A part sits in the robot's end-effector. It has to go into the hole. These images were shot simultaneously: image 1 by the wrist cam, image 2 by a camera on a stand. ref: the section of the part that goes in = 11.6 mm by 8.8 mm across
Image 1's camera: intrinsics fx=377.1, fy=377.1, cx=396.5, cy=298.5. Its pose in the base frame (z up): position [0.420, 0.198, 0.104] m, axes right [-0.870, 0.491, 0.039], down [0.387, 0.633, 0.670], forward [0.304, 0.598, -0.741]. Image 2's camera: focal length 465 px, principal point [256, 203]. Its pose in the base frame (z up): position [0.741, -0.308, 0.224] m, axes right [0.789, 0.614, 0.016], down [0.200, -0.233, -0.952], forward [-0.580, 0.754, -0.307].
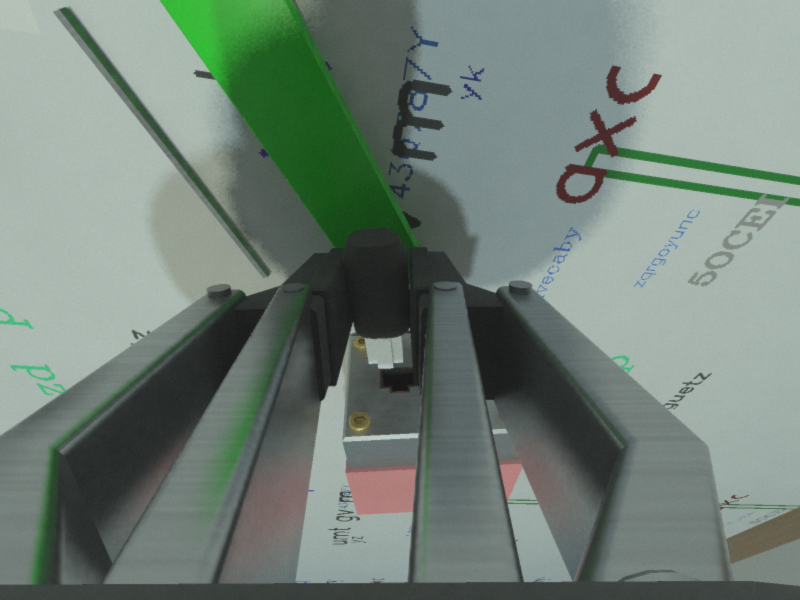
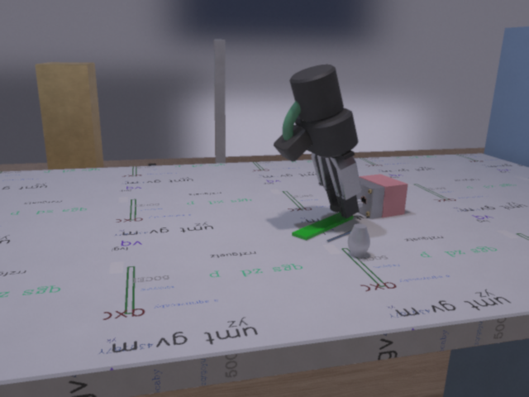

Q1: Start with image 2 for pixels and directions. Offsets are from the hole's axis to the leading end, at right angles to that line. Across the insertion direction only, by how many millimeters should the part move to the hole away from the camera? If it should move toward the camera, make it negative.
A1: +2.9 mm
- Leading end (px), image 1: [386, 356]
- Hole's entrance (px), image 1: [399, 377]
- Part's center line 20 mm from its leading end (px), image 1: [381, 314]
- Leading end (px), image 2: [360, 203]
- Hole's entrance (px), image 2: [363, 200]
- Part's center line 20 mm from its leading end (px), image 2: [348, 205]
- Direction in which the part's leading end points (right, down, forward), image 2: [0.90, -0.13, 0.42]
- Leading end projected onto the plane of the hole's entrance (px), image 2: [365, 202]
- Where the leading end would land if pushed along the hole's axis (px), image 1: [387, 372]
